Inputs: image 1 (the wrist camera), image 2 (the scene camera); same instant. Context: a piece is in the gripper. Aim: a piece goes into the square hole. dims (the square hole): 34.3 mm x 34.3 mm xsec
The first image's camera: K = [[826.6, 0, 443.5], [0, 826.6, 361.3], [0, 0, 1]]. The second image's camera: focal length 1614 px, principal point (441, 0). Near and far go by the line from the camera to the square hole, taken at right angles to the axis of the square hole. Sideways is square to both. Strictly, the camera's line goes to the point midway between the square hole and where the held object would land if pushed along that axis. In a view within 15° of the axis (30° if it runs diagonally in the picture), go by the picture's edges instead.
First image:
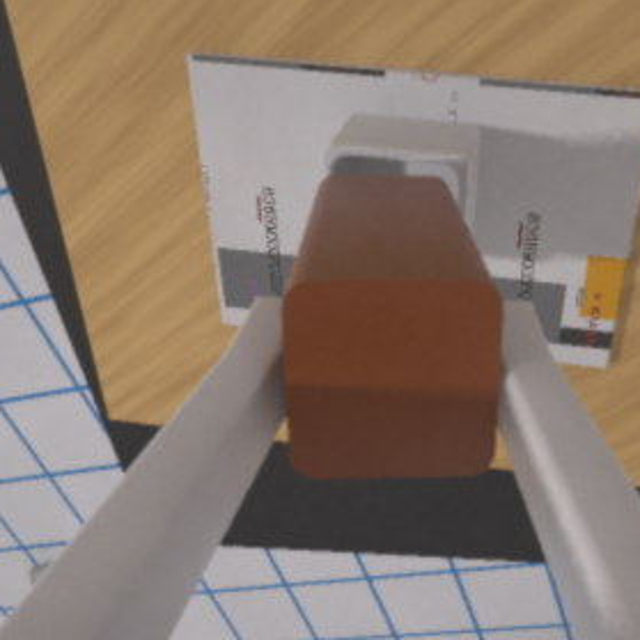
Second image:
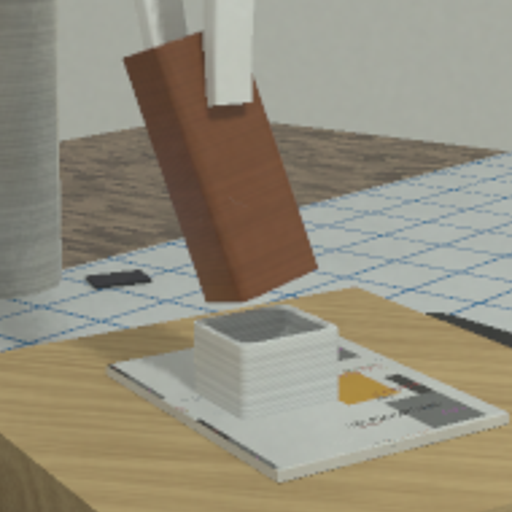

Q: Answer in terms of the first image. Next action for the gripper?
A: Tilt the piece's back end 6° left and 17° away from the camera, pivoting on its tip. Shift the piece 1.0 mm away from the camera. Then push it straight in.
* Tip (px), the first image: (384, 240)
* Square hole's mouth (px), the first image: (394, 220)
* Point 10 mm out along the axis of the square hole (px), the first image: (387, 236)
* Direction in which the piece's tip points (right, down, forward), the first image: [-0.08, -0.38, 0.92]
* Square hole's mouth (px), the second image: (265, 323)
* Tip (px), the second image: (262, 285)
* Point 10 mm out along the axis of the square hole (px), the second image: (264, 296)
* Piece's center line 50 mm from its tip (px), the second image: (217, 154)
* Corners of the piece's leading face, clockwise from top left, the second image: (201, 303), (278, 267), (323, 266), (244, 303)
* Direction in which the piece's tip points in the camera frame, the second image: [0.32, 0.95, 0.04]
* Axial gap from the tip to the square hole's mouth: 14.4 mm
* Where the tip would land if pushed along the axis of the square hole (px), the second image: (262, 324)
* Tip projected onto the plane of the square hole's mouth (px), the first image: (394, 216)

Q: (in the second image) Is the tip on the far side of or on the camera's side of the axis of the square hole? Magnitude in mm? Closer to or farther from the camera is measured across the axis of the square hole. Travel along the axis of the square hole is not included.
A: Camera's side, 0.5 mm
